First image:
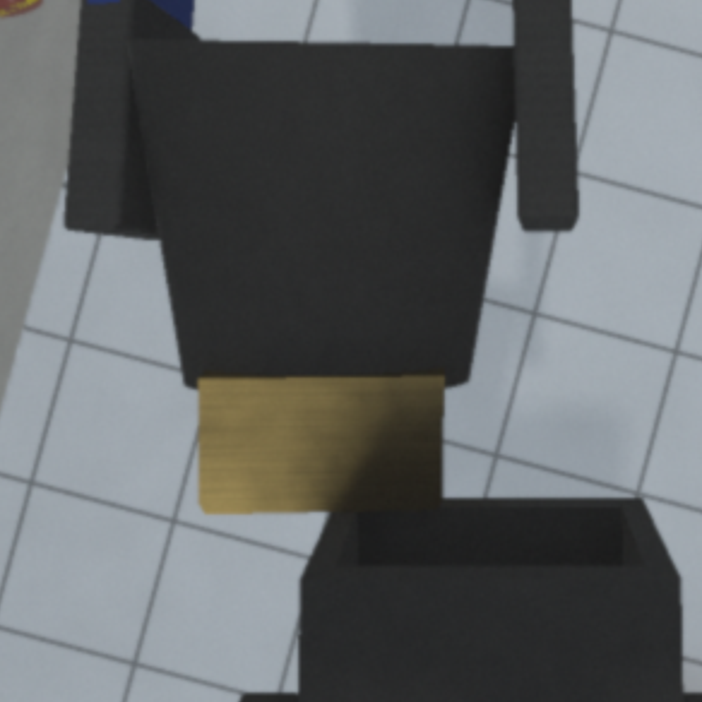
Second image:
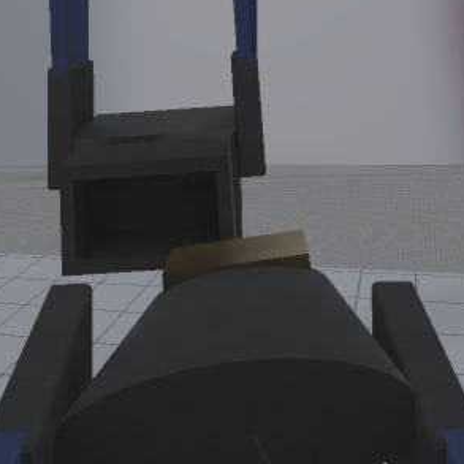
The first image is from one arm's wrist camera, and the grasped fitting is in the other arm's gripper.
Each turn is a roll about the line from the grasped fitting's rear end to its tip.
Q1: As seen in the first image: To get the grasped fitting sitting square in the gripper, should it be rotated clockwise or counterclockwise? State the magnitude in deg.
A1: clockwise, 8°

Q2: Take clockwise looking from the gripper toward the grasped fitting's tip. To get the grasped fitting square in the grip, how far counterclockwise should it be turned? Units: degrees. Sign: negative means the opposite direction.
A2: -8

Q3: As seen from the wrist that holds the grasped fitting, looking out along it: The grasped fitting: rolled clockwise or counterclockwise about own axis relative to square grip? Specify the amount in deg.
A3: counterclockwise, 8°
